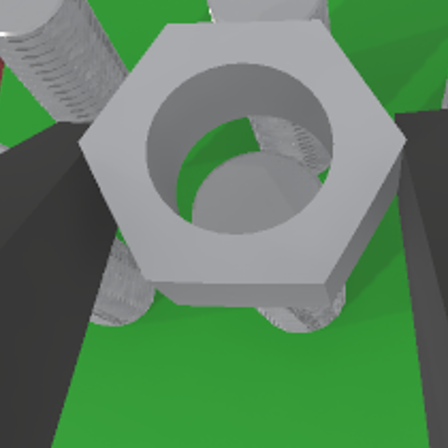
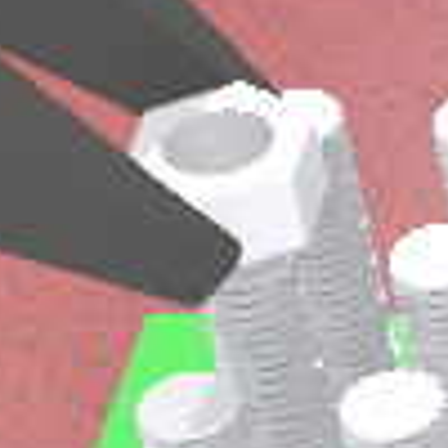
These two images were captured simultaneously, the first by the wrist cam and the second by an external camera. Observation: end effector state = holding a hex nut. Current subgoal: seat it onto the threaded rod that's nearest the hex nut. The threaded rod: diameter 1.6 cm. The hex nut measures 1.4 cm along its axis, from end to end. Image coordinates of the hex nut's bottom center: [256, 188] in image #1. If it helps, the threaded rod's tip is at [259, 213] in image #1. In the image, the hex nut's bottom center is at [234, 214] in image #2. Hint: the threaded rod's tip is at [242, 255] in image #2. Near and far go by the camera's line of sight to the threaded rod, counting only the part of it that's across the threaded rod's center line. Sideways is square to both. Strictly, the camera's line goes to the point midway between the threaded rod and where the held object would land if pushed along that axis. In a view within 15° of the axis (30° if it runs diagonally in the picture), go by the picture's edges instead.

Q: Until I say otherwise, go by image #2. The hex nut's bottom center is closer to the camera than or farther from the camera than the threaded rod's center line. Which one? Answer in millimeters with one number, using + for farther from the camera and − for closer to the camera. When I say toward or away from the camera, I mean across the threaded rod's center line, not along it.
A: -0.8
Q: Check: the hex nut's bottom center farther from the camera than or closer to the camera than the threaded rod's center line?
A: closer
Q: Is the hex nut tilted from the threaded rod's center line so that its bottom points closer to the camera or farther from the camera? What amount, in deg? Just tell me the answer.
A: 0.5 deg farther
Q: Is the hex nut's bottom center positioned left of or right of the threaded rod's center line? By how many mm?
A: 0.4 mm right
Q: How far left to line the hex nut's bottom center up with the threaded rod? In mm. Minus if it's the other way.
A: 0.4
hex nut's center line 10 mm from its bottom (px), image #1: [243, 158]
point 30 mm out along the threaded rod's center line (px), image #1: [216, 125]
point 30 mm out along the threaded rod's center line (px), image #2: [201, 96]
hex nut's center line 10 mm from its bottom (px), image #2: [222, 161]
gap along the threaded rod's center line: 8.3 mm
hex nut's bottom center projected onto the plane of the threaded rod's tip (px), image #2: [245, 257]
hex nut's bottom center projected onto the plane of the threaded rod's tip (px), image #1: [265, 207]
